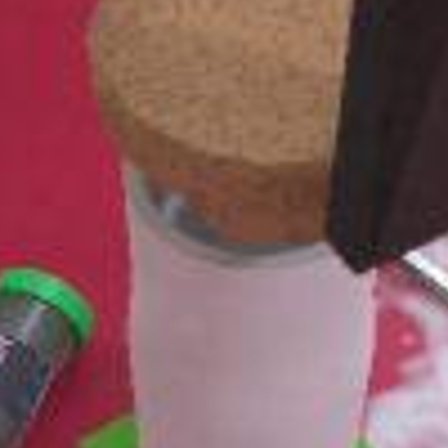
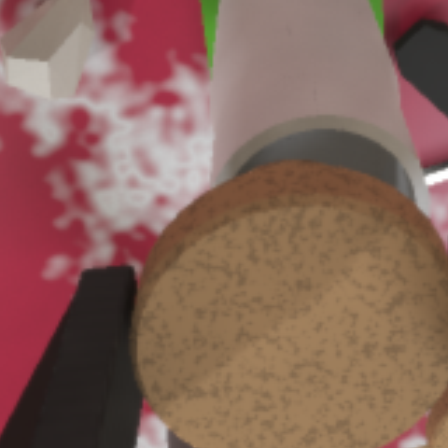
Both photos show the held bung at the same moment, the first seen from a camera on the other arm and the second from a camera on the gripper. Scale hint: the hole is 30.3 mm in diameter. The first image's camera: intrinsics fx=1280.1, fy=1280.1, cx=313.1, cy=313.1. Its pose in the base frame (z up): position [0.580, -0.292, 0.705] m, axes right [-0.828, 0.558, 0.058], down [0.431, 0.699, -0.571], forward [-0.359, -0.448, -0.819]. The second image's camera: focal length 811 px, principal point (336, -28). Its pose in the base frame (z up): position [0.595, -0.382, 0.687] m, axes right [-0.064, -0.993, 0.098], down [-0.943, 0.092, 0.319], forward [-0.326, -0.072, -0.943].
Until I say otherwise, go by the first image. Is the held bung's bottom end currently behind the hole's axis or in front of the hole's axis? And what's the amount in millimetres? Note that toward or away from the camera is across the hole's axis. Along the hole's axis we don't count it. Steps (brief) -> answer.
The first image: leading end at (274, 164), hole at (257, 163)
The second image: leading end at (292, 233), hole at (320, 214)
Let g be the gap along the axis, d the offset away from the first image's camera, and s the offset to the right in the first image
s ≈ 2.2 mm
In the first image it looks 0.0 mm out along the axis: 0.66 g + 0.75 d - 0.01 s = 0.0
In the second image it looks -4.5 mm across the axis (right is positive): 0.8 d - 0.6 s = -4.5
Solving: g = 4.6 mm, d = -4.0 mm
Final answer: 4.0 mm in front
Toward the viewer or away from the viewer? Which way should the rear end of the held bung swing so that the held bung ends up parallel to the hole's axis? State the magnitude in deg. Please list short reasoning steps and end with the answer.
If it were straight, the held bung would be seen about 42° from end-on
It's seen about 41° from end-on
Its rear end leans 42 - 41 = 1° toward the viewer, so its leading end points away from the viewer
Final answer: 1° away
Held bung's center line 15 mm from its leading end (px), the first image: (276, 79)
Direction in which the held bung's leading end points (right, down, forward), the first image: [-0.04, 0.56, 0.83]
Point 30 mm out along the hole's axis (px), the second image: (339, 363)
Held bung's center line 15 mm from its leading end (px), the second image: (297, 301)
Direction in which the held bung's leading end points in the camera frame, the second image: [-0.10, -0.30, 0.95]
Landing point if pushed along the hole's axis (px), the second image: (291, 215)
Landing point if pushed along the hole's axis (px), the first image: (273, 187)
